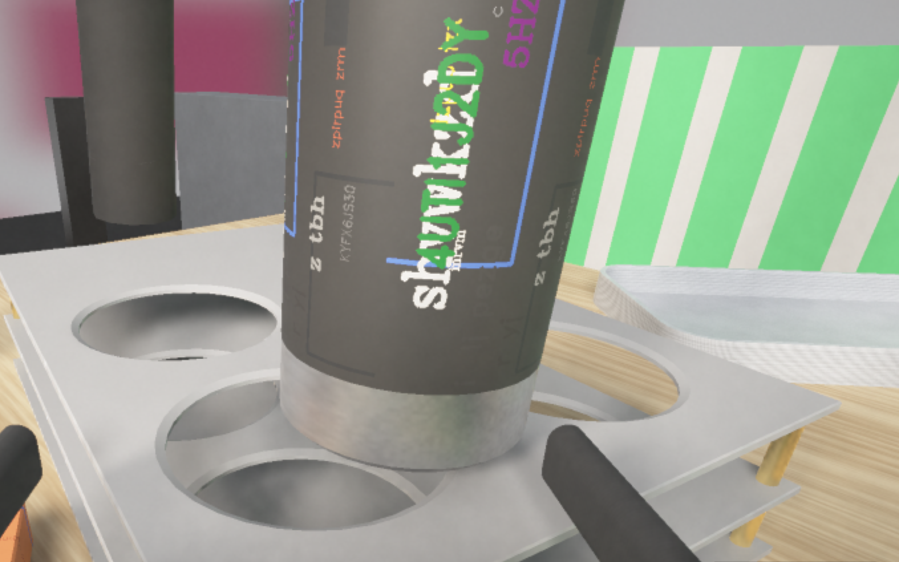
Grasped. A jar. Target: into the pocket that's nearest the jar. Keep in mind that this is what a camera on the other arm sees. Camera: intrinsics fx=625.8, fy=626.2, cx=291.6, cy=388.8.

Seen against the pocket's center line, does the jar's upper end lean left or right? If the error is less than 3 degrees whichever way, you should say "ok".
ok
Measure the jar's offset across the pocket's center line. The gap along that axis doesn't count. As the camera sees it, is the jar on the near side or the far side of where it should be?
the far side
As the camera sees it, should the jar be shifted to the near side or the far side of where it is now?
the near side
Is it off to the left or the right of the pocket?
right
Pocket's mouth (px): [307, 431]
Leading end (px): [398, 409]
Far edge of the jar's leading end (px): [395, 364]
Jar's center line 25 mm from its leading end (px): [412, 296]
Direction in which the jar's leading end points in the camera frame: [-0.03, 0.89, 0.45]
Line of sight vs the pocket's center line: 59 degrees
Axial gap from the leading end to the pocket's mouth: 3 mm
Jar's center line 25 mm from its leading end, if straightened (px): [410, 296]
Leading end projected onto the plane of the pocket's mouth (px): [397, 423]
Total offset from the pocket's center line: 20 mm
